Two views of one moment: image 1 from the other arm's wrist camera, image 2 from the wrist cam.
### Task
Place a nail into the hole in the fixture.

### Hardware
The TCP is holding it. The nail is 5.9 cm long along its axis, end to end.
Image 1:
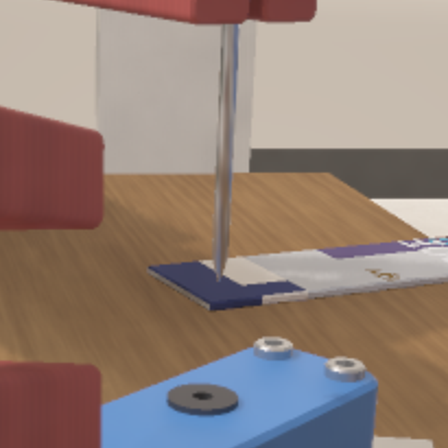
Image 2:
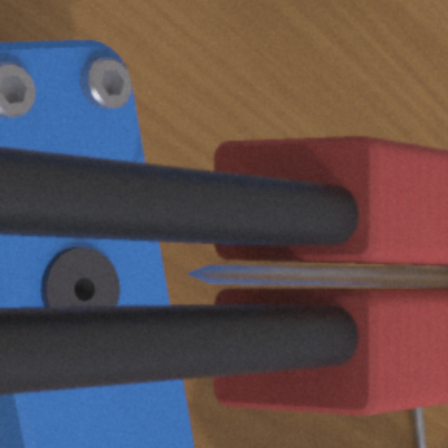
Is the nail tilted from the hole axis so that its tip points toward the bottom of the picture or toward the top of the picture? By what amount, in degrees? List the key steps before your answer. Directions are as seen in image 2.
Tip at (189, 273)
30 mm back along its center line: (393, 276)
If it were straight, that would be at (393, 276)
The difference has a component of 0.0 px toward the top of the picture
At about 8.97 px/mm, that's 0.0 / 8.97 = 0.0 mm
Its tail end leans asin(0.0 / 30) = 0° that way
Final answer: 0°
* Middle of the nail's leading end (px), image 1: (218, 281)
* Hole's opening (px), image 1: (202, 396)
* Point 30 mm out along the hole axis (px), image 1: (211, 197)
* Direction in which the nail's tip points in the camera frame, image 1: [-0.05, 0.94, 0.32]
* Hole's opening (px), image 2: (84, 289)
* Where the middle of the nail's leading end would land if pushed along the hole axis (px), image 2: (84, 272)
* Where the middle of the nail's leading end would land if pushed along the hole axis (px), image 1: (213, 392)
